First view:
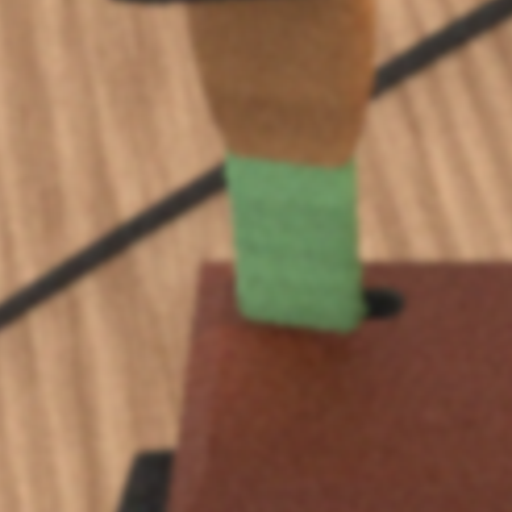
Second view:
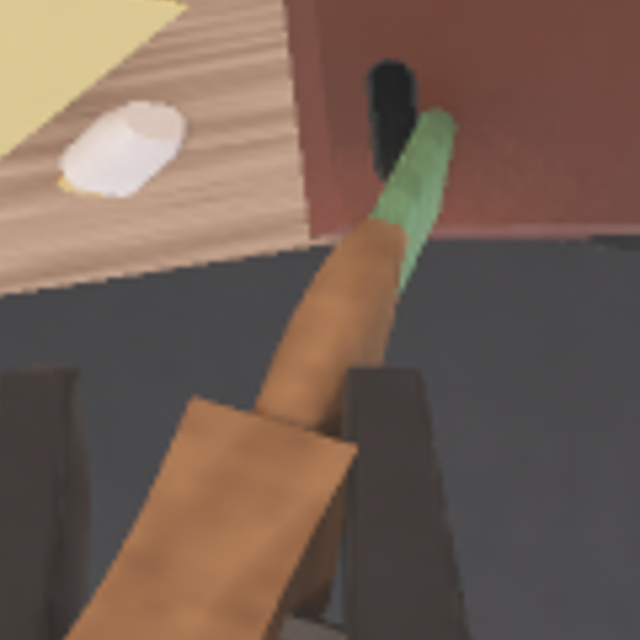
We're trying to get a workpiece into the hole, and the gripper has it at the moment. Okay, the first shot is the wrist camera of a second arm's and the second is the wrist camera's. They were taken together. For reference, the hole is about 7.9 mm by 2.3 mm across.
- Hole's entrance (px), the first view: [336, 303]
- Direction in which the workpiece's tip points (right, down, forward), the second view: [0.29, -0.55, 0.78]
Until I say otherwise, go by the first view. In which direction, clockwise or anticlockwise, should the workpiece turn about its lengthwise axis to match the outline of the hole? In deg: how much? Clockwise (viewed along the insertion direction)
14° anticlockwise
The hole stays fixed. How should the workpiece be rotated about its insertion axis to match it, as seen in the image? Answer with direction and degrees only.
counterclockwise 14 degrees
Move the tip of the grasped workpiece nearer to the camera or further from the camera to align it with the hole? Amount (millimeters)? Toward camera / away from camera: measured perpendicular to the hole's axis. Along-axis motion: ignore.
1.8 mm further
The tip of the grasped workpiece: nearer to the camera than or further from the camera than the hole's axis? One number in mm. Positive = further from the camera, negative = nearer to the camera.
-1.8
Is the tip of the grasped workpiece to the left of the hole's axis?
Yes
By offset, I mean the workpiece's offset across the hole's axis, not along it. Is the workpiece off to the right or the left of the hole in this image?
The left
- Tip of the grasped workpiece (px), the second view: [431, 163]
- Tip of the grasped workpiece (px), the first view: [301, 314]
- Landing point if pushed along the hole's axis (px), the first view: [302, 327]
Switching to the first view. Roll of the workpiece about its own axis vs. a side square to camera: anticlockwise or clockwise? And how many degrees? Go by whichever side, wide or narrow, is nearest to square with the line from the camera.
20° clockwise
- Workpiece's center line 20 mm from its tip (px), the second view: [329, 366]
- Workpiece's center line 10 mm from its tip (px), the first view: [291, 171]
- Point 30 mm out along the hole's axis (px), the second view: [330, 442]
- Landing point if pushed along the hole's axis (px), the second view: [433, 153]
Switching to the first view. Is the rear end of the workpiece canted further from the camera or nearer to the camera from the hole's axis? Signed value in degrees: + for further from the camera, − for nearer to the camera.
10
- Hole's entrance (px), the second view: [395, 124]
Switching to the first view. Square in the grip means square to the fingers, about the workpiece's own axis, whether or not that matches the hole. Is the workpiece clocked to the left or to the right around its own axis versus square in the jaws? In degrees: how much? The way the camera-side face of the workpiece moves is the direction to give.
8° left
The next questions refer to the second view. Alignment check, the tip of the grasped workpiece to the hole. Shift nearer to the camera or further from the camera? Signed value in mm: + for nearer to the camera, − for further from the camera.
1.4
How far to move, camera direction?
1.4 mm toward the camera.
